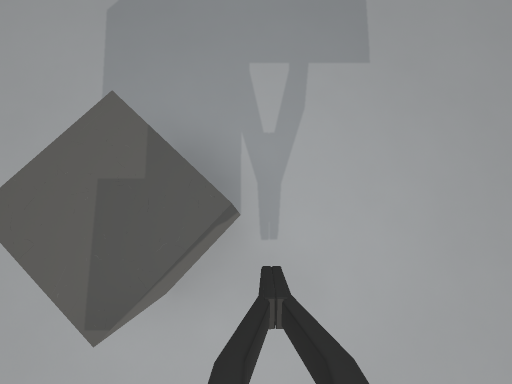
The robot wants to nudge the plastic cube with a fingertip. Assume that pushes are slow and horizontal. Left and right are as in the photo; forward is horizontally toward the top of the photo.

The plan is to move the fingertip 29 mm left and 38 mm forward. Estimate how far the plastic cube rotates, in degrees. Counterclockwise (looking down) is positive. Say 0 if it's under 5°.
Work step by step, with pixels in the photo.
The push goes from (271, 279) to (218, 208).
In the photo, it goes mostly up.
The center of mass is at (145, 213). Projected to the push's height, it's at (158, 215).
The push's line passes right of the center of mass.
Pushing up, right of the center of mass, turns it counterclockwise.
Answer: 10
